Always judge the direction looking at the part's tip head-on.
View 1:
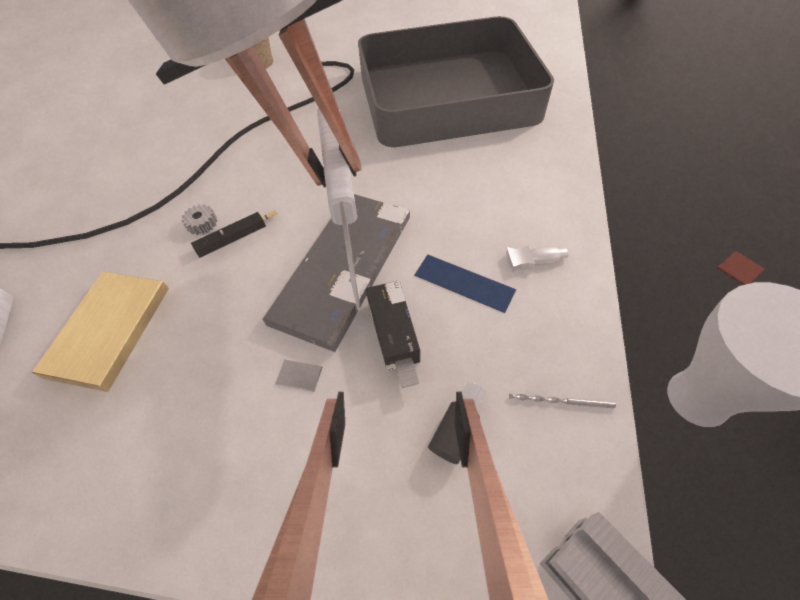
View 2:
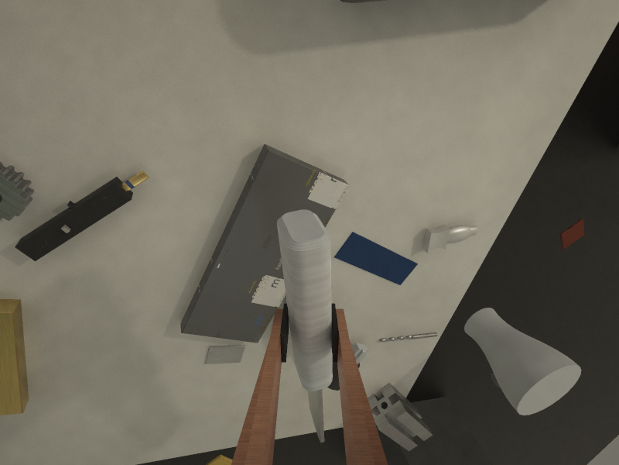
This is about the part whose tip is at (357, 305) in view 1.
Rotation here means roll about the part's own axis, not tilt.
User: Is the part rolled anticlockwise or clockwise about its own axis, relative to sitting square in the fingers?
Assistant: Clockwise

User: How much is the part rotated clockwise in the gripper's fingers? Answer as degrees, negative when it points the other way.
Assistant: 18
